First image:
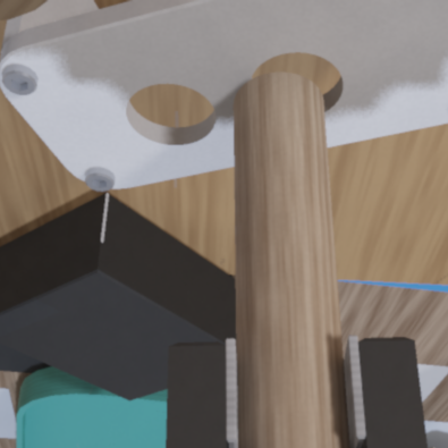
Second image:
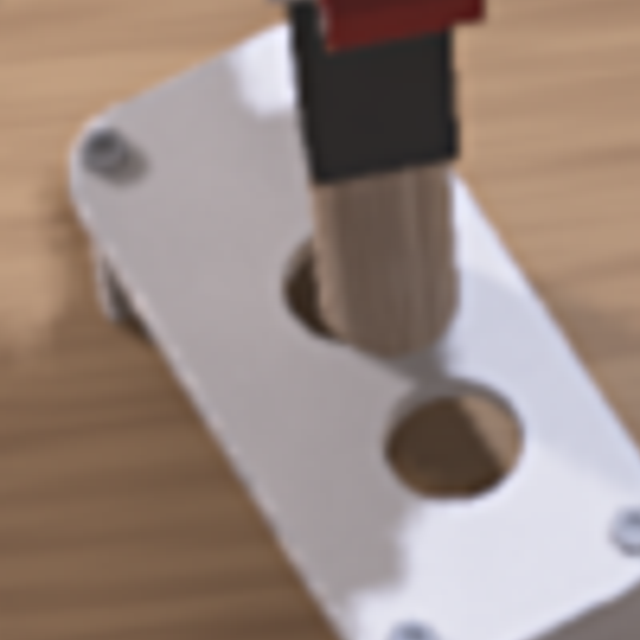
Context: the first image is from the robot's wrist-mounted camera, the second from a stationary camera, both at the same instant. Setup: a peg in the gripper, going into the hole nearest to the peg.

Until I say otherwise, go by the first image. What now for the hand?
Tilt the peg's back end 2° left, pivoting on its leading end. Shift the peg 3 mm right and 4 mm toward the camera. Then push it straight in.

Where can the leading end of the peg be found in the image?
(278,105)

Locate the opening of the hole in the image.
(296,87)

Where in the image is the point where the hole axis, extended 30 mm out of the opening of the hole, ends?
(297,231)

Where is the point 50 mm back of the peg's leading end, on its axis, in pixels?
(289,359)

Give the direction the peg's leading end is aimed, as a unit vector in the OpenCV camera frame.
[-0.03, -0.89, 0.46]

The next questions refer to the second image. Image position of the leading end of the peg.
(391,297)

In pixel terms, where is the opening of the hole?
(352,283)

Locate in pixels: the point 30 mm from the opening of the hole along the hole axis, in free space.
(340,147)

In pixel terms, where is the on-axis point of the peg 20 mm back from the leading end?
(382,202)

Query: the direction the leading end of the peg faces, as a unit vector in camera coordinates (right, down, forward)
[0.03, 0.51, 0.86]

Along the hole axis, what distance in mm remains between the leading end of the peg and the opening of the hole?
0 mm

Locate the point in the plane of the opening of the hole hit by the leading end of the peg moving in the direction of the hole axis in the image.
(391,299)

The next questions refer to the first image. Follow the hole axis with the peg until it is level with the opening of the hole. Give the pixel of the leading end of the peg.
(278,103)

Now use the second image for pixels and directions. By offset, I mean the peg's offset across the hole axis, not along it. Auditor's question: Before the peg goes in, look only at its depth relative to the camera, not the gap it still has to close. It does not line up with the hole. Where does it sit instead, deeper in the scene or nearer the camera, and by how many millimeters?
Nearer the camera, 3 mm

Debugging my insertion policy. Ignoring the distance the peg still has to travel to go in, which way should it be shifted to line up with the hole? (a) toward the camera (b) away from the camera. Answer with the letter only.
b
